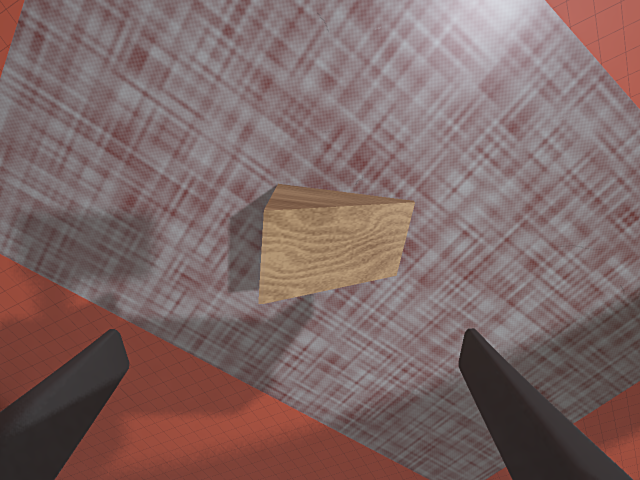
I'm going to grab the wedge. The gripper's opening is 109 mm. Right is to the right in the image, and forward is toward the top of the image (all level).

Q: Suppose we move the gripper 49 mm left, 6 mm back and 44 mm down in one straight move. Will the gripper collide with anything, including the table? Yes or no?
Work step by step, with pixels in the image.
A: Path of the gripper's tip: (292, 347) to (193, 290)
Height above the table: 95 mm to 52 mm
Nothing is in the way.
Answer: No
